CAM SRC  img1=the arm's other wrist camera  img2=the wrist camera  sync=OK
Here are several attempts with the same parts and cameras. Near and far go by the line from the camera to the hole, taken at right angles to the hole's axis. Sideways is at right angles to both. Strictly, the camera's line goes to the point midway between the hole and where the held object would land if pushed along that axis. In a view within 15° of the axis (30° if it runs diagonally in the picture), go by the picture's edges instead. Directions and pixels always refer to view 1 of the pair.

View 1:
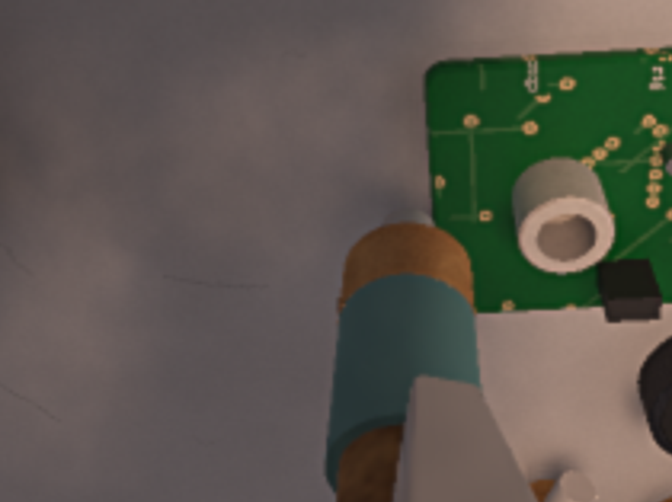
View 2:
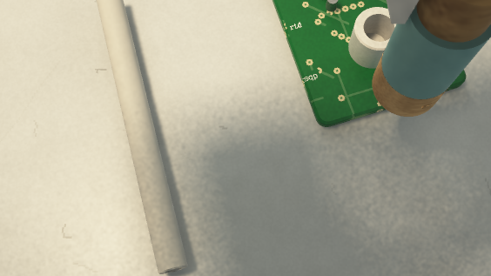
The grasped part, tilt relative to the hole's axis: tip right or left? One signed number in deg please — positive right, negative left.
0
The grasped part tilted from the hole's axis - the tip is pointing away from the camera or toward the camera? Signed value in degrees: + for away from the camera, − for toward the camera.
0
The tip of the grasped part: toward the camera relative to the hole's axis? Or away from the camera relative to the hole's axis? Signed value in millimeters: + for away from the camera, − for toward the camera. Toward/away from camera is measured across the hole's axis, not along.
-6
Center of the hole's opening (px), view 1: (566, 237)

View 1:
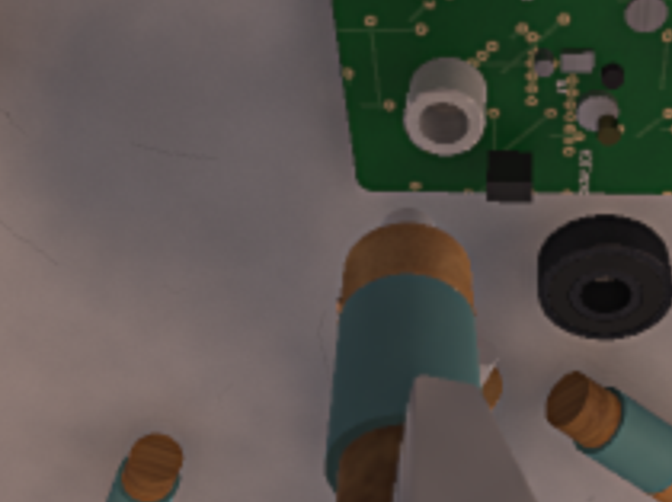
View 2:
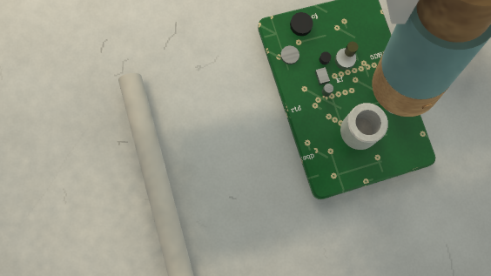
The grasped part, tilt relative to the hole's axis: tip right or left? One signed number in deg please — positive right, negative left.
-6
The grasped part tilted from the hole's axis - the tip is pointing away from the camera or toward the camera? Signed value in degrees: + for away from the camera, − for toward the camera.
+5
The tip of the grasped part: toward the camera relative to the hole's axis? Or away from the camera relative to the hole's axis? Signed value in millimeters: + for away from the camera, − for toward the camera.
-3
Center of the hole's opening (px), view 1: (443, 123)

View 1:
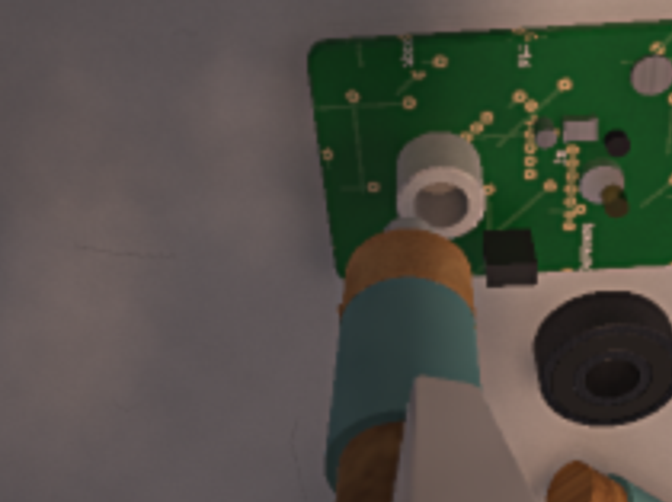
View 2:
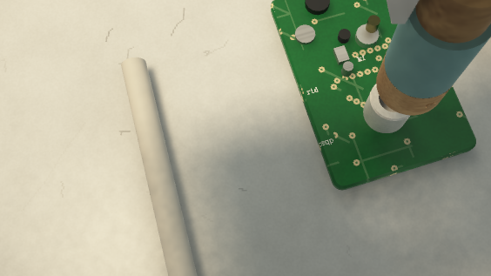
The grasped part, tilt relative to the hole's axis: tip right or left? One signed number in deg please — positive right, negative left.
+1
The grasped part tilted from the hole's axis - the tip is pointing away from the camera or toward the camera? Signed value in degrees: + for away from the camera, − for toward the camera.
+3
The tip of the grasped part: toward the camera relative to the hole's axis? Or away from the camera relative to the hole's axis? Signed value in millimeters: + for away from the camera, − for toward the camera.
-2
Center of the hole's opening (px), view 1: (440, 205)

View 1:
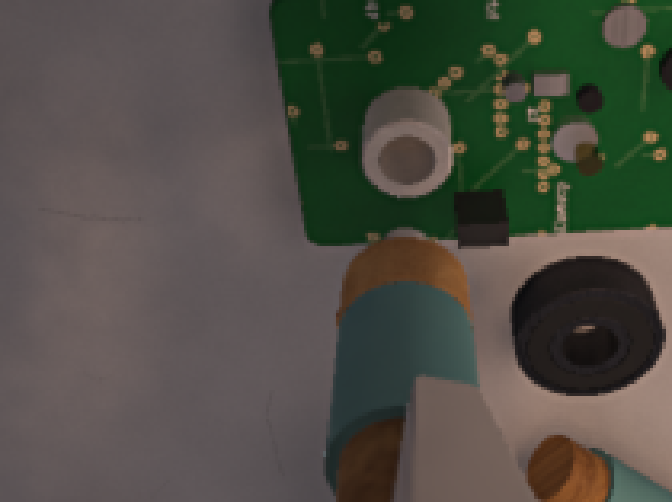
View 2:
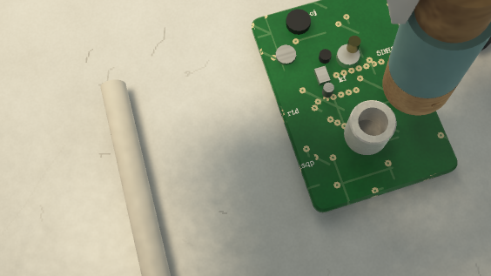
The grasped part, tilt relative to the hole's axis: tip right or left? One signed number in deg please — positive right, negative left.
0
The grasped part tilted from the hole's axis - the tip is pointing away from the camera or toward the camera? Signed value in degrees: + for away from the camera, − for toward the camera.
+6
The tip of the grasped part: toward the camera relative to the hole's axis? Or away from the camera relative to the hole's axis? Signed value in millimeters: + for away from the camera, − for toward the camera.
+7
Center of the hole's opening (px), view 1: (407, 161)

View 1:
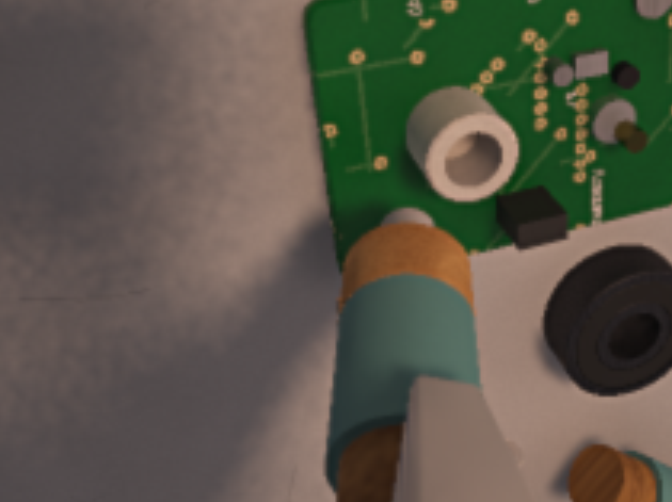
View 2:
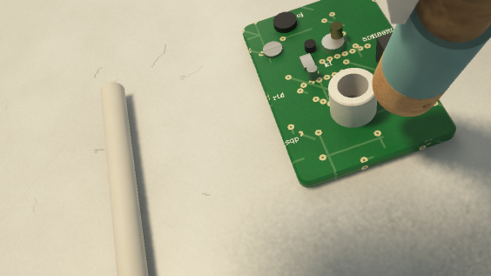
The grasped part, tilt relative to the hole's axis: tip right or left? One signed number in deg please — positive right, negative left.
+17
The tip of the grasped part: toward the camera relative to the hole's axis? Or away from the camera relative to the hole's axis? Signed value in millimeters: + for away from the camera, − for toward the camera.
+2
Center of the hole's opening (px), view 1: (473, 160)
